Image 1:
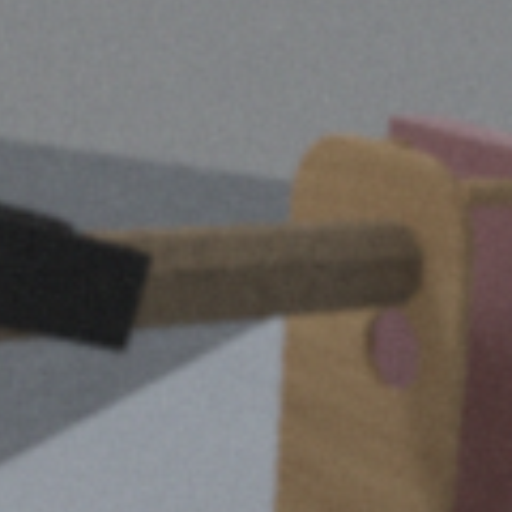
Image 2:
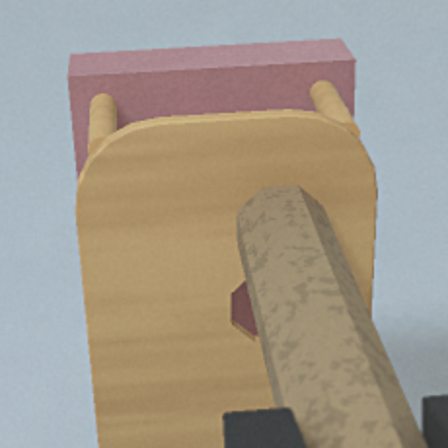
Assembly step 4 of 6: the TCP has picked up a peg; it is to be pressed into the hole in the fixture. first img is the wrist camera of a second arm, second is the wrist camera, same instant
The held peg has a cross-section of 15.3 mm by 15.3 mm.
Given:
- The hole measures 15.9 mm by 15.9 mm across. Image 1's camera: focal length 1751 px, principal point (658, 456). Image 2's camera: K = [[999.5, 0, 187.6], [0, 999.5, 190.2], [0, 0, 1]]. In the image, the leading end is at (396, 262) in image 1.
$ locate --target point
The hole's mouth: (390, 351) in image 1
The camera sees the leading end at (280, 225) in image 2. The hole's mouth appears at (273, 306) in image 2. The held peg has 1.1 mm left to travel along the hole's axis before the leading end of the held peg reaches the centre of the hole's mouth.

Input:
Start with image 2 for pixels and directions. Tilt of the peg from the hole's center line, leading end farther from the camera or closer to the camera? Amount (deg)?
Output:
0.4 degrees farther
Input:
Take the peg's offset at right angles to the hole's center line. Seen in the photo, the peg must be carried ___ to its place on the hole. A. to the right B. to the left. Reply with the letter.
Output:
B
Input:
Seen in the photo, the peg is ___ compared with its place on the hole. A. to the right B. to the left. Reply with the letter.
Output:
A
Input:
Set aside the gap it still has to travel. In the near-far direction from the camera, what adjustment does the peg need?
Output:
Move it farther from the camera.
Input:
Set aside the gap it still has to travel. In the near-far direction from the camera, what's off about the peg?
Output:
It's too near the camera.
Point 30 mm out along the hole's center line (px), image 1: (256, 367)
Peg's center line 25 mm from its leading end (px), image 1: (283, 269)
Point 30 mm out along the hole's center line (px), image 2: (301, 409)
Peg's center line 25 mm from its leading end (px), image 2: (304, 300)
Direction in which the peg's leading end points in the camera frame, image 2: [-0.07, -0.43, 0.90]
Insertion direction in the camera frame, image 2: [-0.07, -0.43, 0.90]
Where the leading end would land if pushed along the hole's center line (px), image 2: (279, 222)
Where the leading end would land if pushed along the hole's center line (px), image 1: (400, 262)
